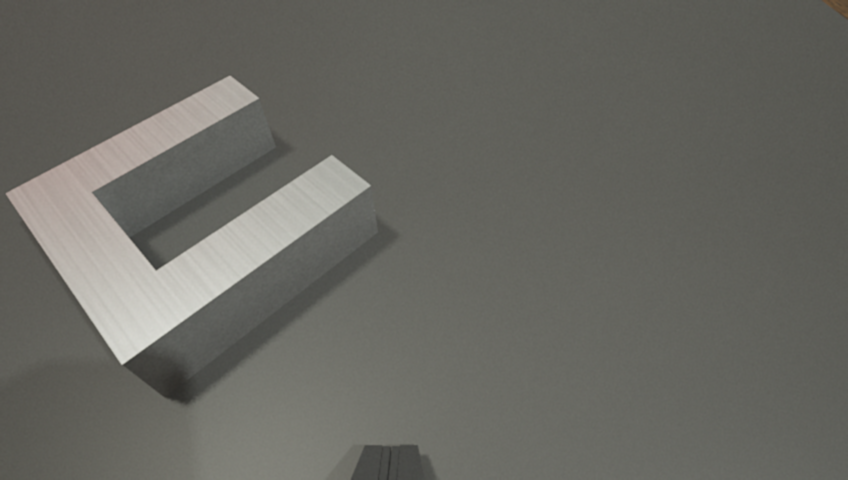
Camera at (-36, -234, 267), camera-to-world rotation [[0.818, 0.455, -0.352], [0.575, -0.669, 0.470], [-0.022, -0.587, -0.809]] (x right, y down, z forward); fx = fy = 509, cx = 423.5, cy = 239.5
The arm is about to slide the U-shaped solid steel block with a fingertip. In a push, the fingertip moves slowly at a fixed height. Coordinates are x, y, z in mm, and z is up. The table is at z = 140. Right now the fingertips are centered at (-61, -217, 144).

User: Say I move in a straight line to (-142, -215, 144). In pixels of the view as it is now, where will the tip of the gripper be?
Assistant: (170, 278)

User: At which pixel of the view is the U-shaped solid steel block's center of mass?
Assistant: (184, 224)

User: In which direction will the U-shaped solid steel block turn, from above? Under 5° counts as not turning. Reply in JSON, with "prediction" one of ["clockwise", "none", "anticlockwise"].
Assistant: {"prediction": "clockwise"}
